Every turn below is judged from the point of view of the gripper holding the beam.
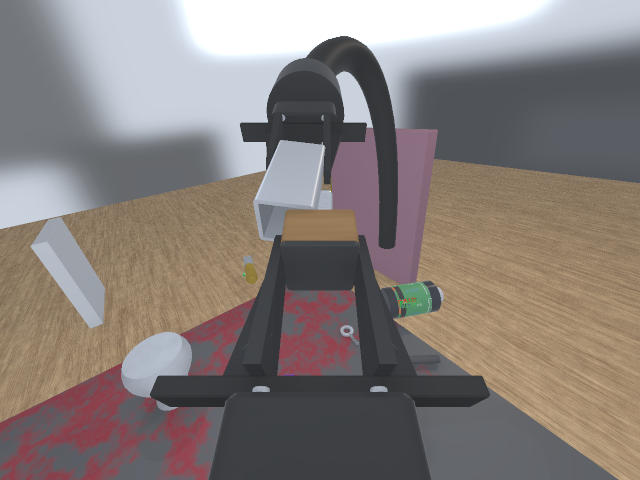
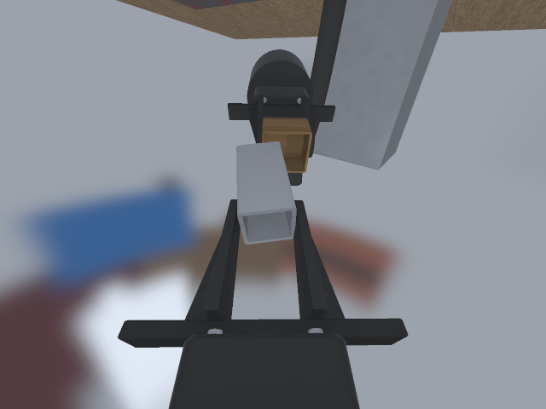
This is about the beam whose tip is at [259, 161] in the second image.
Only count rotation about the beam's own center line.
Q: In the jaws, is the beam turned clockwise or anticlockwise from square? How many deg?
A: Anticlockwise, 4°

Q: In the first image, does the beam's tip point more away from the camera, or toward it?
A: Toward
